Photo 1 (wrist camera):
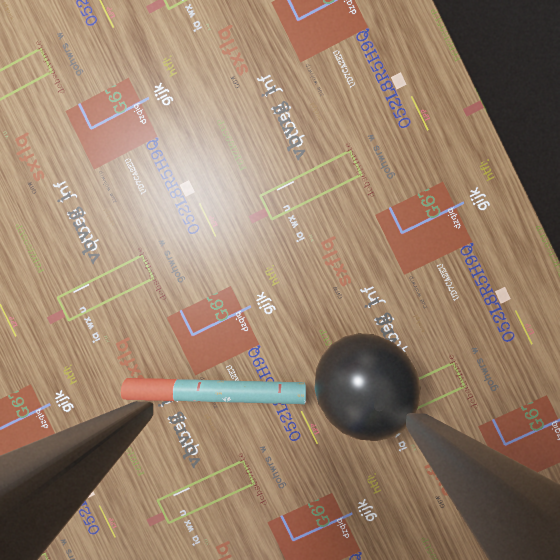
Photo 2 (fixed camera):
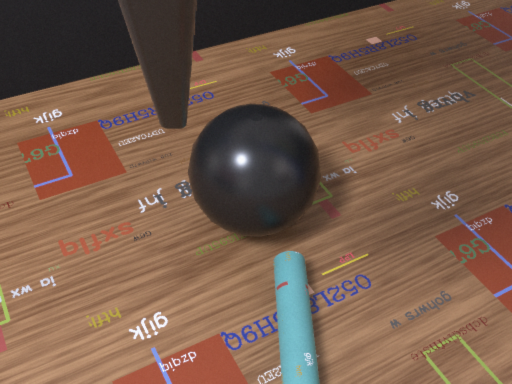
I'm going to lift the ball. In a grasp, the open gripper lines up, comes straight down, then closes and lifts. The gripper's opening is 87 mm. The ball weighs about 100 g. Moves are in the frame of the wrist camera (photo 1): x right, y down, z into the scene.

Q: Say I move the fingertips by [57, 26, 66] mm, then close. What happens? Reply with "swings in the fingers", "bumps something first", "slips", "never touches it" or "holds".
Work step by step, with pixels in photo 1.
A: Open fingertips: [304, 407] and [462, 414]
Their height above the table: 75 mm
Way in: clear.
Between the pads: nothing. They close 6 mm short of it.
Answer: never touches it

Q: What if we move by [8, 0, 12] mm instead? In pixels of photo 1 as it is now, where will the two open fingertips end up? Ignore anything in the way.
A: [185, 396] and [413, 406]

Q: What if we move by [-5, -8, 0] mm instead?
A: [140, 387] and [392, 397]
